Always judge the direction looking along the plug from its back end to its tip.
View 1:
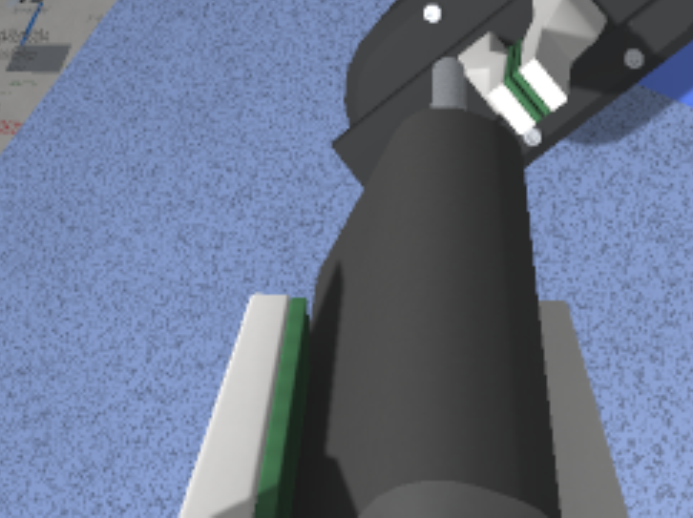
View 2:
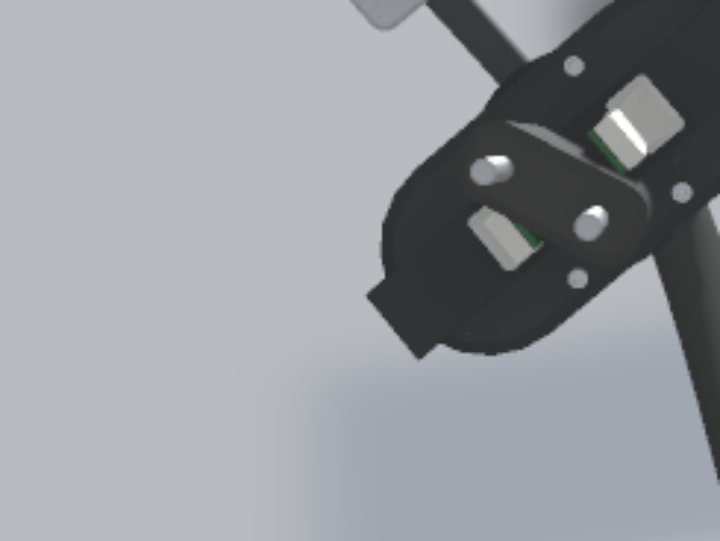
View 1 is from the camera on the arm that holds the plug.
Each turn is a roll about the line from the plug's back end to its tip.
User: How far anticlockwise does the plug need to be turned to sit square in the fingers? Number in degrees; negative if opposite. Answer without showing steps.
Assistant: 23
